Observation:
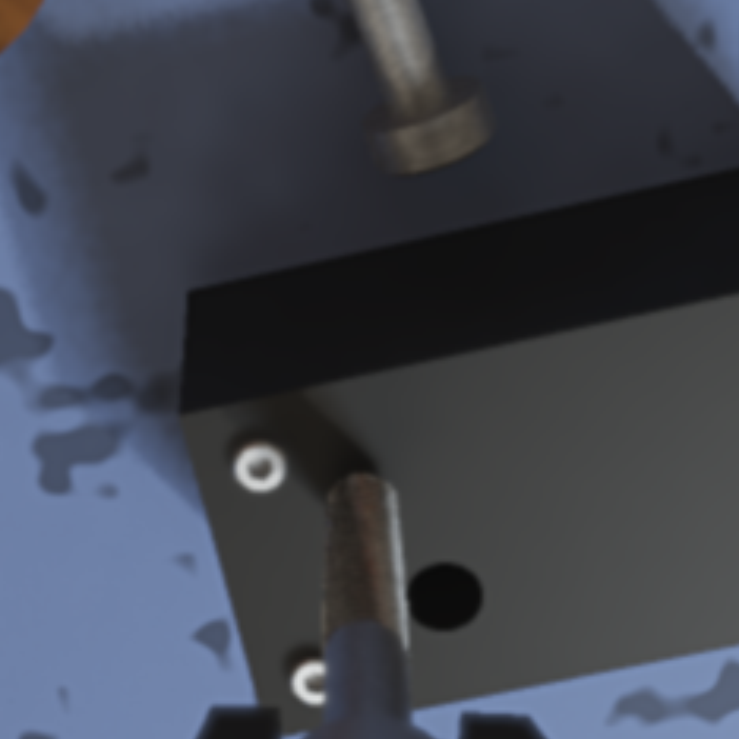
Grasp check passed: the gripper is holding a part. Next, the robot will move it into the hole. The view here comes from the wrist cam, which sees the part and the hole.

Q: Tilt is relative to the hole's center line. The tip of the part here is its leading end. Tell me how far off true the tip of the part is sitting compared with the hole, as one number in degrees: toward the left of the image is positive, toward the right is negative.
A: -2.9°

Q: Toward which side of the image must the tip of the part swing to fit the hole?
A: Left

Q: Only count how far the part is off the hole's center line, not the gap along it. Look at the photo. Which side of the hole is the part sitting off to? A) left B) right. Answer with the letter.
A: A

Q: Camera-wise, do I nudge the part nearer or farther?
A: farther

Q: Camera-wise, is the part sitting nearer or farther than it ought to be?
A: nearer
